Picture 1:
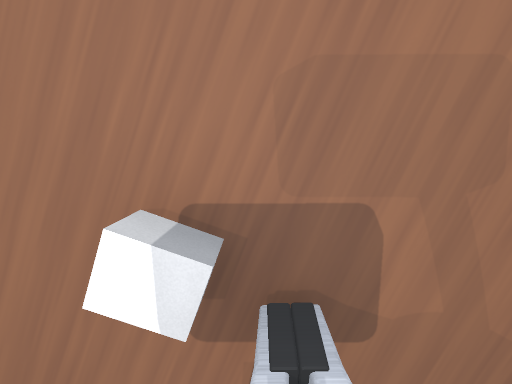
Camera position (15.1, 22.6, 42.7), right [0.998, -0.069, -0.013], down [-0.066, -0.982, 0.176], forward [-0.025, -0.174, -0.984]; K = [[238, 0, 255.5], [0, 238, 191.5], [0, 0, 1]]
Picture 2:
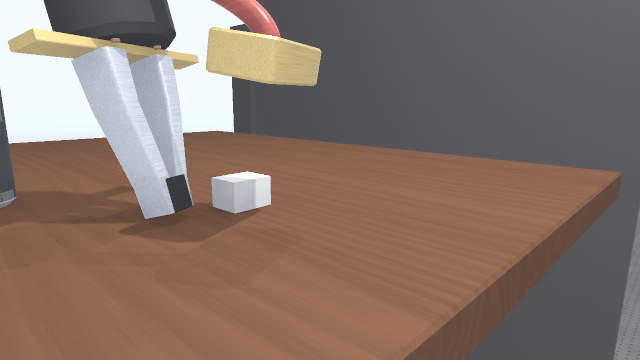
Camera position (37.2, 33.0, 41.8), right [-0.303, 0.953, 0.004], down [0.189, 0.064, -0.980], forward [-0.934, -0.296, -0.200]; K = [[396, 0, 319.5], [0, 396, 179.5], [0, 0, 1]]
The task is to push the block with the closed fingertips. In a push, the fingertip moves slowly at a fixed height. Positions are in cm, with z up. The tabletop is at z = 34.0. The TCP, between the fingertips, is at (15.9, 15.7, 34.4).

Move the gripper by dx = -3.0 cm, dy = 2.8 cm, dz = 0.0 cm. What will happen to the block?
It slides, and turns counterclockwise by about 15° (seen from above).

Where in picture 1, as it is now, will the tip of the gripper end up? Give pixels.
(205, 264)

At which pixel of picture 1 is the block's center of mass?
(161, 269)

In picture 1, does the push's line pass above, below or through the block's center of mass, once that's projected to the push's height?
Above it
